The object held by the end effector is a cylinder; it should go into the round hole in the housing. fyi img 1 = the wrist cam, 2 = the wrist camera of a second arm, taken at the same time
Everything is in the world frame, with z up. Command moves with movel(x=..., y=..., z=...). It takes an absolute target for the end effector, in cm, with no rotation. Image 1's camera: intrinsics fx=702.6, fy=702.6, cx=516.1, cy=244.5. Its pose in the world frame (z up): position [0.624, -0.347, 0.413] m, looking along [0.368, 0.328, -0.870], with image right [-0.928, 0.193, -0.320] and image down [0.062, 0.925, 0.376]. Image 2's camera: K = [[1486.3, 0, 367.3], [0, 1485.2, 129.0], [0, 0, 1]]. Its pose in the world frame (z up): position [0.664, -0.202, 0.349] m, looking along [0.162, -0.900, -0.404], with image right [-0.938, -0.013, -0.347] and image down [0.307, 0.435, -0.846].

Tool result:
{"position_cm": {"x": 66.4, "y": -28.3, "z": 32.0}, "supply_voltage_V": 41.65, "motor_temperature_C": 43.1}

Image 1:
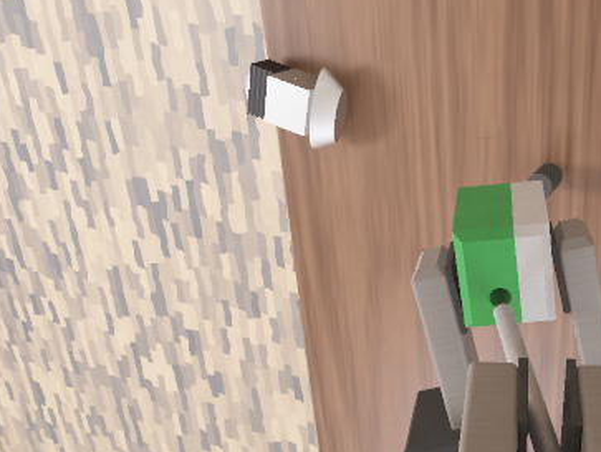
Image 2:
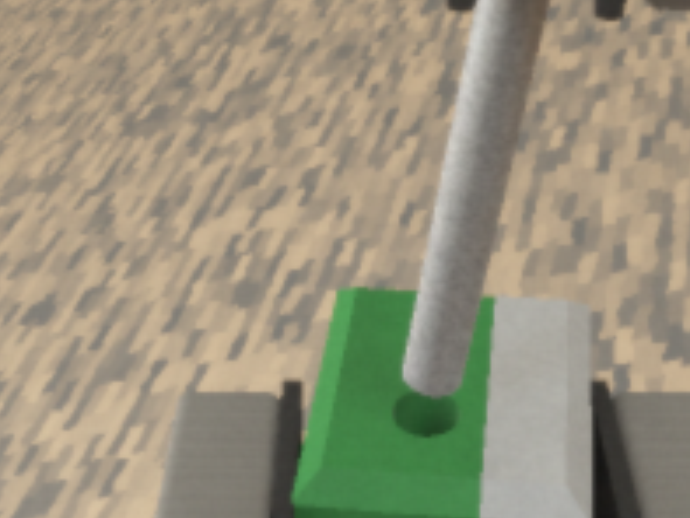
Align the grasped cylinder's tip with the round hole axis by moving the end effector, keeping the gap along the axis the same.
movel(x=66.4, y=-28.4, z=32.0)
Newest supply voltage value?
41.65 V
